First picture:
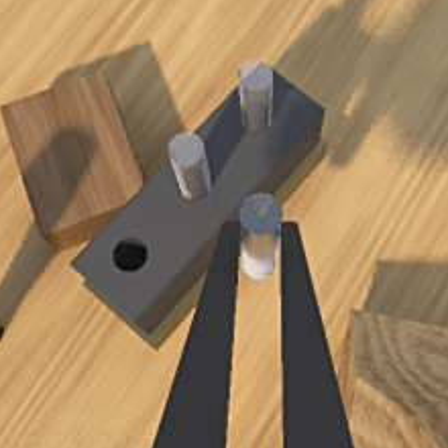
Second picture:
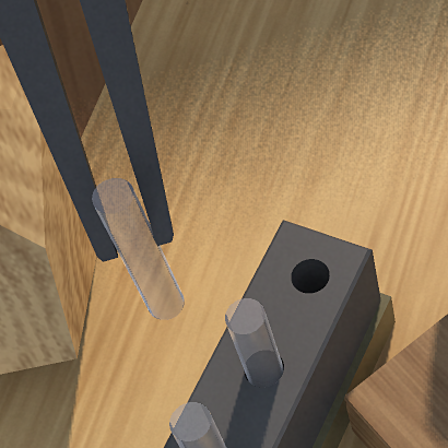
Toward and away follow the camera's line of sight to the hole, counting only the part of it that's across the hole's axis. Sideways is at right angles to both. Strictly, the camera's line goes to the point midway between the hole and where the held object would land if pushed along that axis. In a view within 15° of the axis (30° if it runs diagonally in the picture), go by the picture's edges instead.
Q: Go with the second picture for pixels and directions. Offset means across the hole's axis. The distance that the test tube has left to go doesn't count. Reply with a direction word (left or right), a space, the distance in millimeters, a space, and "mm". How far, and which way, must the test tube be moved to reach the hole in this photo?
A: right 37.1 mm
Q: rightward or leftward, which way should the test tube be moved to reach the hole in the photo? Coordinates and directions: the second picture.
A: rightward
